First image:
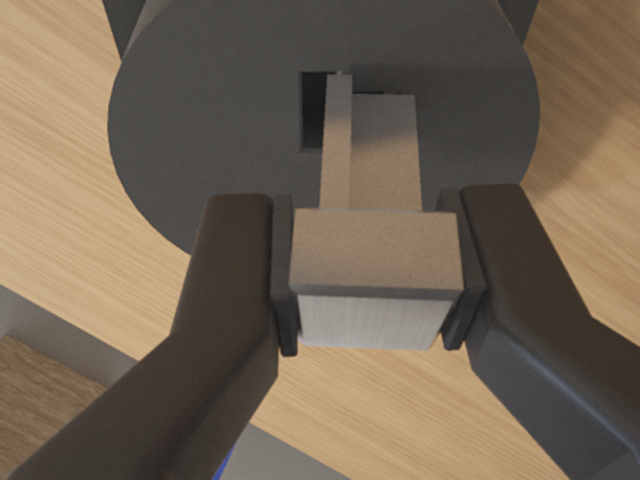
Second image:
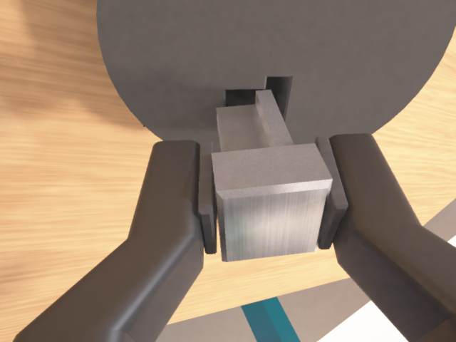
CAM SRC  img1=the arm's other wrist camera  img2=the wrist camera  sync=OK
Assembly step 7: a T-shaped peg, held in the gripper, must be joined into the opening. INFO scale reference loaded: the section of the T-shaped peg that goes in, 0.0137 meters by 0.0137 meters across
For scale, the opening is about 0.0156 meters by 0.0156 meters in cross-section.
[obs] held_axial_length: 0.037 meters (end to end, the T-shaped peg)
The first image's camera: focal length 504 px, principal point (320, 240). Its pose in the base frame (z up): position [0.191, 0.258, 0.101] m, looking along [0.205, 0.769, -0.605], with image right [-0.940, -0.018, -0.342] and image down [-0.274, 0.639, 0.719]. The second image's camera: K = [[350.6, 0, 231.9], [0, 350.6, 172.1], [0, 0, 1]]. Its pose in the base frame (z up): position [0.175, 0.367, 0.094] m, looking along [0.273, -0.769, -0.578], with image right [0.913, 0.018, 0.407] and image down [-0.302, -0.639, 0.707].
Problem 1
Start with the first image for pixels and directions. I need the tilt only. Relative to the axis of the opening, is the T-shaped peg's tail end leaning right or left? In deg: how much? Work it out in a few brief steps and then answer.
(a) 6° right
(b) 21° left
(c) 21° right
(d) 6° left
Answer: Tip at (369, 108)
30 mm back along its center line: (369, 273)
If it were straight, that would be at (393, 253)
The difference has a component of 25.8 px left
At about 7.8 px/mm, that's 25.8 / 7.8 = 3.3 mm
Its tail end leans asin(3.3 / 30) = 6° that way, so its tip points right
=> d

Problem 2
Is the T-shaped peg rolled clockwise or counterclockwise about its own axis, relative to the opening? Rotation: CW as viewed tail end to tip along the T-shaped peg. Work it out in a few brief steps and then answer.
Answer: Across its tip, its midline runs from (327, 107) to (411, 109)
Matched to the opening, that would run from (327, 106) to (411, 110)
So it's rolled about 2° counterclockwise
=> Counterclockwise

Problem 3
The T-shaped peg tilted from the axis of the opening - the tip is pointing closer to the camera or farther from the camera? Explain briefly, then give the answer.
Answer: If it were straight, the T-shaped peg would be seen about 36° from end-on
It's seen about 45° from end-on
Its tail end leans 45 - 36 = 9° farther from the camera, so its tip points closer to the camera
=> Closer

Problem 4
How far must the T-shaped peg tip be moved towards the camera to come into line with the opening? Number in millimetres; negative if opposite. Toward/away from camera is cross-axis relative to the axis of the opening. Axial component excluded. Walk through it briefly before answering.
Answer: The first image: tip at (369, 108), opening at (348, 114)
The second image: tip at (243, 115), opening at (255, 103)
Let g be the gap along the axis, d the offset away from the first image's camera, and s the offset to the right in the first image
s ≈ 3.6 mm
In the first image it looks -0.4 mm out along the axis: 0.6 g + 0.8 d - 0.03 s = -0.4
In the second image it looks 2.6 mm out along the axis: 0.64 g - 0.77 d + 0.02 s = 2.6
Solving: g = 1.8 mm, d = -1.7 mm
=> -1.7

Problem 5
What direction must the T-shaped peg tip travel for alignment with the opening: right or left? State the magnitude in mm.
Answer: 3.6 mm left
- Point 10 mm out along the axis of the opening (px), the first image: (352, 153)
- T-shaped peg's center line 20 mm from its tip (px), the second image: (256, 165)
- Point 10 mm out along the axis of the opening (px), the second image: (259, 130)
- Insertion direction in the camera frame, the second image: [-0.04, -0.77, 0.64]
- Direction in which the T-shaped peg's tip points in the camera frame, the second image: [-0.12, -0.65, 0.75]
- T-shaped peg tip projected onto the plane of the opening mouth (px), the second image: (243, 111)
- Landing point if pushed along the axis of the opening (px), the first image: (368, 101)

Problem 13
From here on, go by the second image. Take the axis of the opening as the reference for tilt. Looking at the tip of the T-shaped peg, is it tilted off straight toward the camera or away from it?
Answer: Away
